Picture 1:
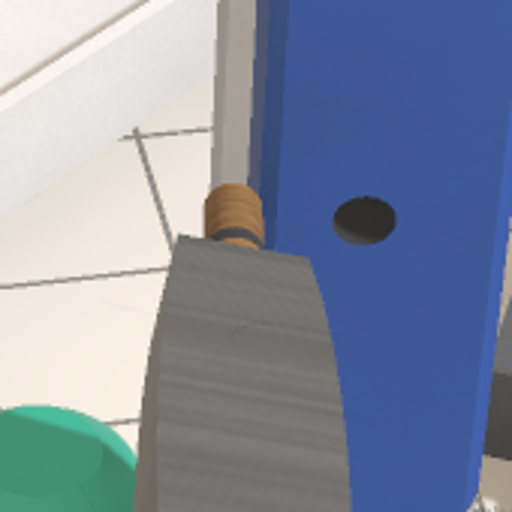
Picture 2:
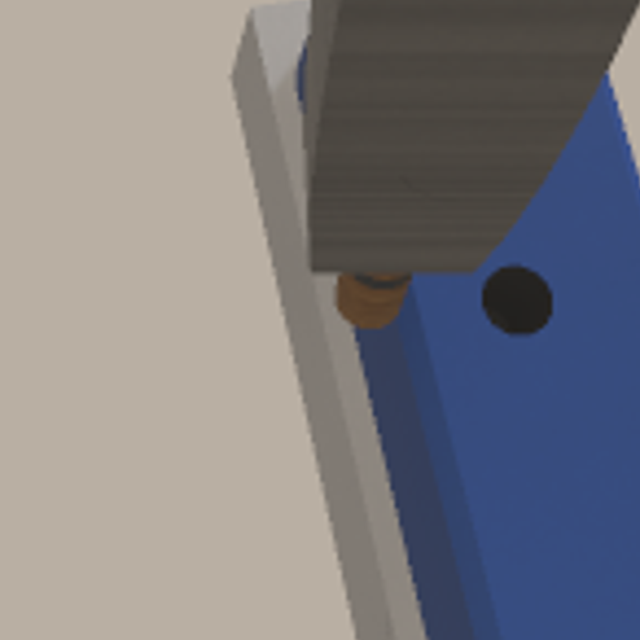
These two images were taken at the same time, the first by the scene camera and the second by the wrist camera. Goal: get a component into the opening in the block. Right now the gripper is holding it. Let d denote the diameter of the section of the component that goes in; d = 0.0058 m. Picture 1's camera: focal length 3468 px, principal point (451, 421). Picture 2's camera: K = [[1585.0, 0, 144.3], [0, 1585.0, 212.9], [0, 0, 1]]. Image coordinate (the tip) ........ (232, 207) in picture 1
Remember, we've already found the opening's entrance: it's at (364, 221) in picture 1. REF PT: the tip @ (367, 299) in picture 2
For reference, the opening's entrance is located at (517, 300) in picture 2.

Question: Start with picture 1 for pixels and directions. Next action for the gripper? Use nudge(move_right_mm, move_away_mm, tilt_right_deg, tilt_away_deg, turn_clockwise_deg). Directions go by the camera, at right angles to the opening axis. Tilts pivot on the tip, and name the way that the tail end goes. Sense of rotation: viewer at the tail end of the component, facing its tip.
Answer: nudge(12.9, 3.7, 1, 9, 0)
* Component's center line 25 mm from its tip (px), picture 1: (236, 346)
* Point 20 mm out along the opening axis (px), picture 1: (378, 356)
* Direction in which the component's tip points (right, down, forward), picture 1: [-0.07, -0.57, 0.82]
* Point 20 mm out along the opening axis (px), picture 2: (592, 229)
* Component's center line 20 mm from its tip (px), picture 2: (401, 192)
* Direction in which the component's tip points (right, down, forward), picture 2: [0.00, 0.46, 0.89]
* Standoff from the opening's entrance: 1 mm
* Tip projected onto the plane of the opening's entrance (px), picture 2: (366, 301)
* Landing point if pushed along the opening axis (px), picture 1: (232, 203)
